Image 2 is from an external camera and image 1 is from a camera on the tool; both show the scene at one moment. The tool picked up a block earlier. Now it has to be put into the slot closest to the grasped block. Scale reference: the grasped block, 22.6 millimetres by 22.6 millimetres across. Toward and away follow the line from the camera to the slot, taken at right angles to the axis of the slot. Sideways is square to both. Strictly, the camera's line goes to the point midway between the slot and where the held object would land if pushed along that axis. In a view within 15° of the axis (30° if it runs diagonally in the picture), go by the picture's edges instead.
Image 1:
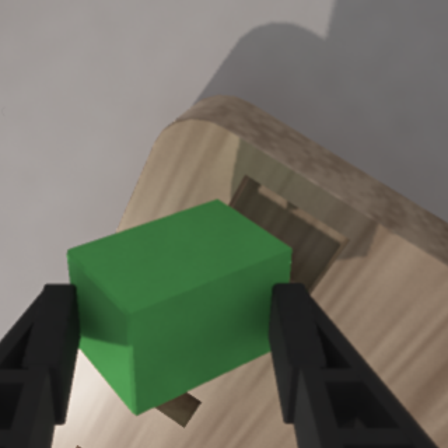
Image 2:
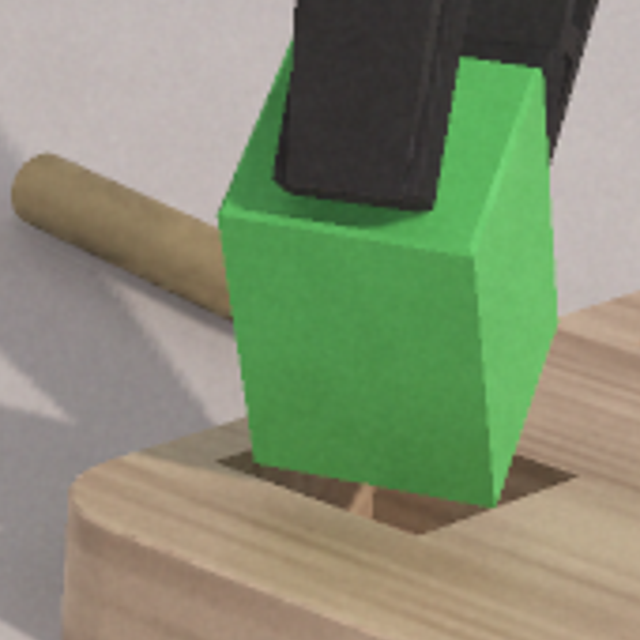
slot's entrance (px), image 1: (270,249)
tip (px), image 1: (252,270)
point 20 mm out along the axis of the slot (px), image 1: (235,301)
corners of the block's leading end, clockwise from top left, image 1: (221,201), (292,248), (284,340), (219,287)
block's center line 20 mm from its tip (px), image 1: (167,304)
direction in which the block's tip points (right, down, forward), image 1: [0.83, -0.30, 0.47]
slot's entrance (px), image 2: (397,469)
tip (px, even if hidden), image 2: (408,395)
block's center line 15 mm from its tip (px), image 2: (396,287)
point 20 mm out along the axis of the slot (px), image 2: (412,263)
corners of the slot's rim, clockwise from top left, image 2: (213,461), (379,407), (580,476), (416,537)
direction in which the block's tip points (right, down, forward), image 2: [0.13, 0.70, 0.70]
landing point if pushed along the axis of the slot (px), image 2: (402,474)
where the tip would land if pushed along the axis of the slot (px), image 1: (265,251)

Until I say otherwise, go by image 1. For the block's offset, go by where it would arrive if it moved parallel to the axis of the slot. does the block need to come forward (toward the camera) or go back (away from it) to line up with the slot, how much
forward, 1 mm

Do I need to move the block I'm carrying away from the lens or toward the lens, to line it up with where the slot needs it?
I need to move it toward the lens.

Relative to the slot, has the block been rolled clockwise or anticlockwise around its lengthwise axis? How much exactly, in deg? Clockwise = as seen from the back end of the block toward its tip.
23.3° anticlockwise

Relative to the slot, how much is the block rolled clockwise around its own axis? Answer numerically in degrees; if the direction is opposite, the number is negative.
-23.3

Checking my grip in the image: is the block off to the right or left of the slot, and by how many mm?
Left, 1 mm

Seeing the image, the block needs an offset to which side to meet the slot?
The right

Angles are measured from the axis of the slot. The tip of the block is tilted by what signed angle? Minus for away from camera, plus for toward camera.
+15.4°

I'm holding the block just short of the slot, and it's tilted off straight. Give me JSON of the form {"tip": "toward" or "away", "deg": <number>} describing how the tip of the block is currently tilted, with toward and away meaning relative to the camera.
{"tip": "toward", "deg": 15.4}
